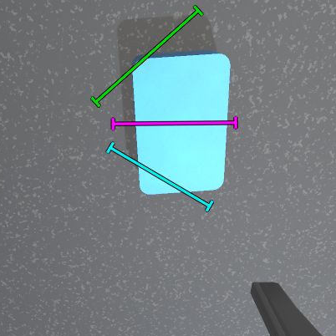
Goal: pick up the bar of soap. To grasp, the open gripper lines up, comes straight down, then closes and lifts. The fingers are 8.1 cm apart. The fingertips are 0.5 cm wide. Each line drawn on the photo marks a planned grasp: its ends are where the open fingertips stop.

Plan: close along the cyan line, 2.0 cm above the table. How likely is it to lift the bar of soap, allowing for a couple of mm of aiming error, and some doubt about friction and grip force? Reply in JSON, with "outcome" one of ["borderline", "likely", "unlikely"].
{"outcome": "unlikely"}
